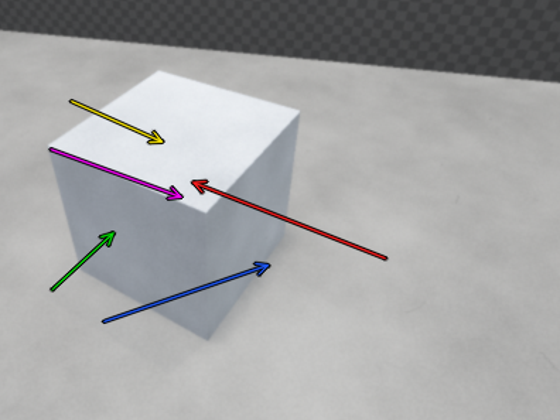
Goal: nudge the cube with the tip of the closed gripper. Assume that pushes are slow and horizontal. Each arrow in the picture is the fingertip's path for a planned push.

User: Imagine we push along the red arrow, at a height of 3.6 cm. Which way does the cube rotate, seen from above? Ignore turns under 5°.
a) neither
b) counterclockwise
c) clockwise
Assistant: a
